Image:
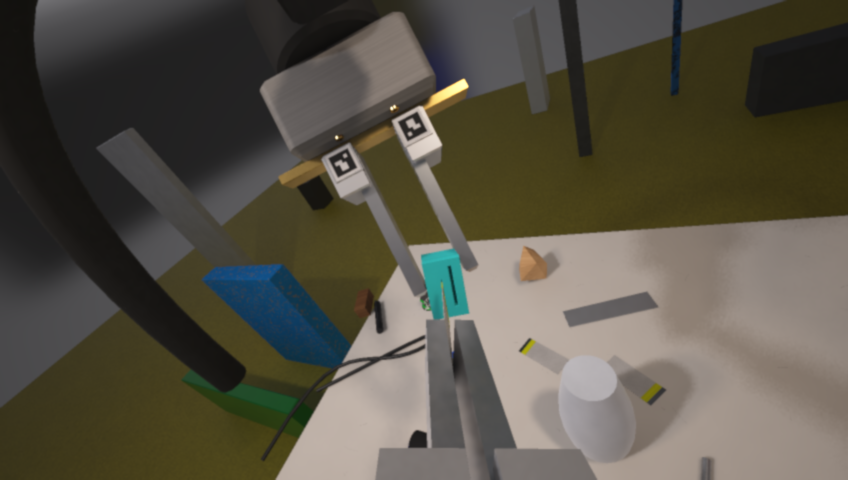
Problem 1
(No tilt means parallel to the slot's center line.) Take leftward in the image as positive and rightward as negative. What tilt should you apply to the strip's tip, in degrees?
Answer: 3°

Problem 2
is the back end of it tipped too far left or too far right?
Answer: left

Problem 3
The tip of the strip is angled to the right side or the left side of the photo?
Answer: It is angled to the right side.

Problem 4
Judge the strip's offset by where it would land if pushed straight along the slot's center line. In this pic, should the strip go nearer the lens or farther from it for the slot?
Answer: Nearer

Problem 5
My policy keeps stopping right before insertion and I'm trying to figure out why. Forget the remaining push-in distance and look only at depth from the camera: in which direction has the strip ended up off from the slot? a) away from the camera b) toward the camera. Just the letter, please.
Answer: a

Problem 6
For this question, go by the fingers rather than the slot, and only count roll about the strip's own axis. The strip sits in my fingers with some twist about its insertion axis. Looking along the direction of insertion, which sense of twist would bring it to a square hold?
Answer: Clockwise

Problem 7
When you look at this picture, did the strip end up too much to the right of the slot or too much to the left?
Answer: left
